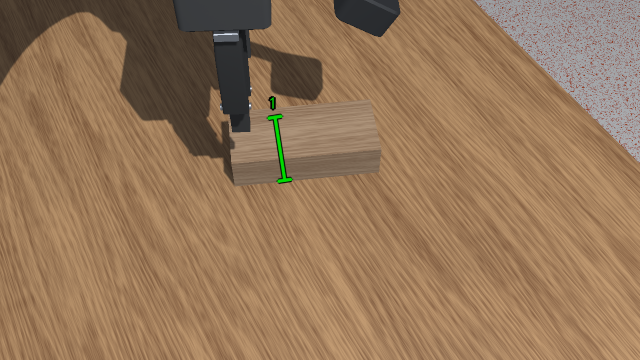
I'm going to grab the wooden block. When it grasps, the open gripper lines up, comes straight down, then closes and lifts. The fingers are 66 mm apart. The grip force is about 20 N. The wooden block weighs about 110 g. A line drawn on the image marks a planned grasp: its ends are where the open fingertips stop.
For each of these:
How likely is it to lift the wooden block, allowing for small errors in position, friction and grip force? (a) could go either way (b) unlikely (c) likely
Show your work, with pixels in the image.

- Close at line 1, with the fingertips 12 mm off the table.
Open fingertips: (275, 117) and (284, 180)
Way in: clear.
The fingers overlap it by 17 mm from their tips.
Width at the pads: 52 mm
Once gripped, the pads press on it head-on.
Weight: about 110 g
Center of mass: (303, 142), 19 mm horizontally from the middle of where it's gripped
The pads can hold that.
Answer: c
